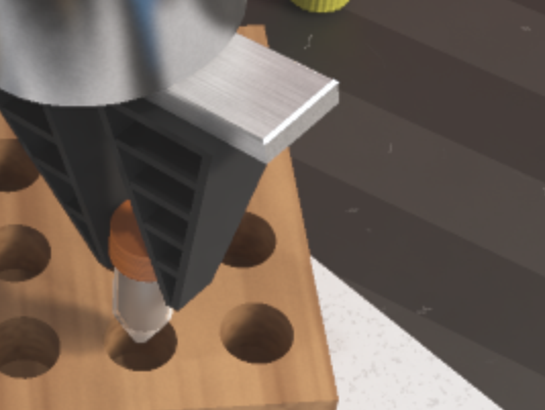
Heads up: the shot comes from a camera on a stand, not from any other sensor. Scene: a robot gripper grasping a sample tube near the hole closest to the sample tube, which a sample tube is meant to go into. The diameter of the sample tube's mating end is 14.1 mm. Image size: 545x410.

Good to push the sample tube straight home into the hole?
Yes. It's lined up and straight, so guide it straight in.
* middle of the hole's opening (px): (140, 340)
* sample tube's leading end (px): (140, 336)
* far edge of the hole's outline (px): (142, 309)
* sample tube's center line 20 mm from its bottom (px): (144, 288)
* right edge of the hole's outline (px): (177, 343)
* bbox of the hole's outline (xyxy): [103, 309, 177, 371]
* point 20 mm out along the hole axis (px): (143, 292)
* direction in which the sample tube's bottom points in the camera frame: [0.03, 0.59, 0.80]
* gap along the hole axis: 1 mm
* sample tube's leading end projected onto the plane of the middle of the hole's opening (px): (140, 340)
